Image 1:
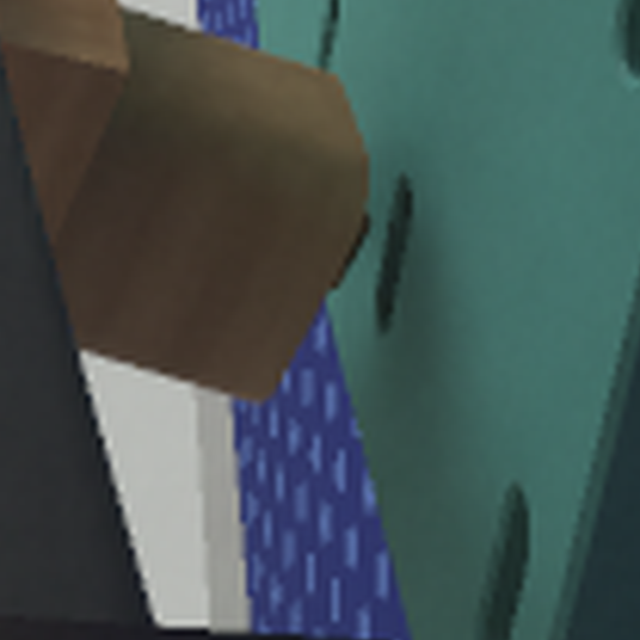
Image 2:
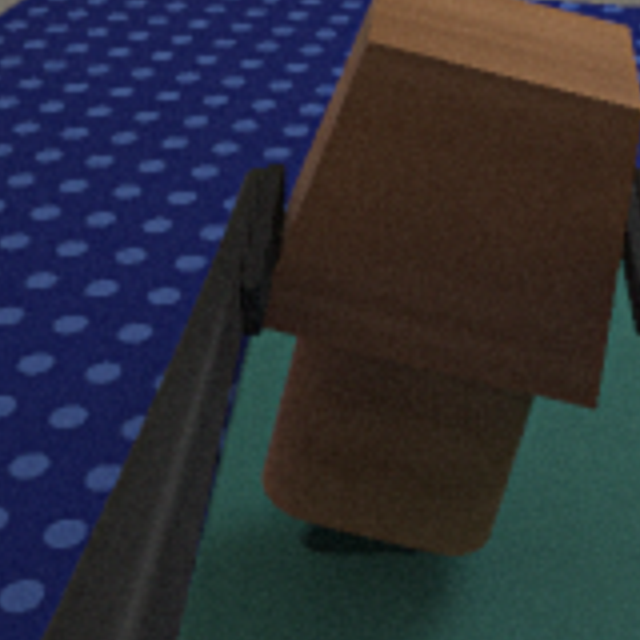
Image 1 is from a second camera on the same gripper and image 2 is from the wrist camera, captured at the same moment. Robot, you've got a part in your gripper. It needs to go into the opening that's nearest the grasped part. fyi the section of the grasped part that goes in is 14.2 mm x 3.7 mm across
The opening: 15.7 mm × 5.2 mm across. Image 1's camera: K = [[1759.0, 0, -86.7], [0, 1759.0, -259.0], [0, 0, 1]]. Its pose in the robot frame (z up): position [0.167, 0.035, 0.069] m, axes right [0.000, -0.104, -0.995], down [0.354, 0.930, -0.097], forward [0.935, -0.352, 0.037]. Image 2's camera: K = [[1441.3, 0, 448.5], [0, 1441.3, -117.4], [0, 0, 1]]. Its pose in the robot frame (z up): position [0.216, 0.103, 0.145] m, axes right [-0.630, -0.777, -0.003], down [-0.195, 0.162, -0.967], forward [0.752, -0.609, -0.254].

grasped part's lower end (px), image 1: (351, 252)
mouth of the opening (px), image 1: (392, 257)
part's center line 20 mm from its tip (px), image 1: (149, 189)
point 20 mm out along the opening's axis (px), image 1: (175, 234)
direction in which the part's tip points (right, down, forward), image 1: [0.95, 0.31, 0.09]
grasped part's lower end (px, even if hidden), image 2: (370, 507)
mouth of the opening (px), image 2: (370, 534)
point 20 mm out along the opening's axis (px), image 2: (367, 387)
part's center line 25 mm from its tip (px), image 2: (421, 332)
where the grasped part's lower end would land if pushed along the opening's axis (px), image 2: (371, 534)
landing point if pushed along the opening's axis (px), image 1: (392, 256)
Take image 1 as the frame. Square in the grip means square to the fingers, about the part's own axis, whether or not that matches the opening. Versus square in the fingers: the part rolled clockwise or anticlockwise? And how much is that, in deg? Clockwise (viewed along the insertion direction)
2.8° clockwise
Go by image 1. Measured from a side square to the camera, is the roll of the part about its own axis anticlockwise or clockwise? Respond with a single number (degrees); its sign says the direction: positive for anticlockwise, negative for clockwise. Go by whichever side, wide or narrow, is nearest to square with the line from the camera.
-32.0
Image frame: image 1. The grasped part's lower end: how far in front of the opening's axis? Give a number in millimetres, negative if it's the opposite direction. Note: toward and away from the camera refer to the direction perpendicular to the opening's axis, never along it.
0
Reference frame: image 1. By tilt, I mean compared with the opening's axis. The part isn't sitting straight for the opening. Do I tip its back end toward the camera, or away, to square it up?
Away
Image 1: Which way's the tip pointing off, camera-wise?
Away from the camera.
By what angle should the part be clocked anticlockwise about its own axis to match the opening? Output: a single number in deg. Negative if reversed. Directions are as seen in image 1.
2.4
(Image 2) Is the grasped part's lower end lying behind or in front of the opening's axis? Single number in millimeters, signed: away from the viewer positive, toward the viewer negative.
0
